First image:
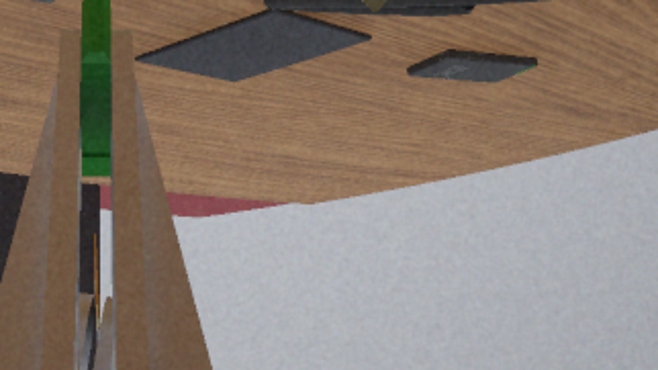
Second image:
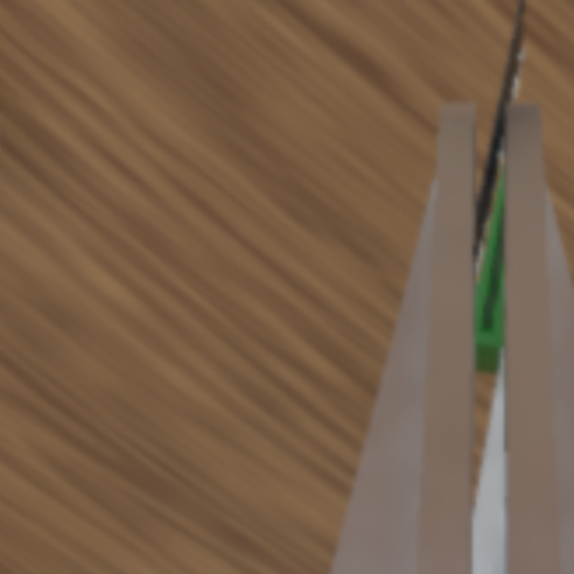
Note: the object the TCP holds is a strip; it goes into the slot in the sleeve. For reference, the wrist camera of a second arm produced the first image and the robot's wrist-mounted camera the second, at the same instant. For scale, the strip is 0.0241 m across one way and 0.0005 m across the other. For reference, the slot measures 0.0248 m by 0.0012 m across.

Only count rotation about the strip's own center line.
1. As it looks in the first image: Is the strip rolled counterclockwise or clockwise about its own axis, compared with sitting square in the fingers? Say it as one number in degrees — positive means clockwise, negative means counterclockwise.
-11

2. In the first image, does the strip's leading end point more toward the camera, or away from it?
Toward

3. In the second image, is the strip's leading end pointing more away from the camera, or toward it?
Away
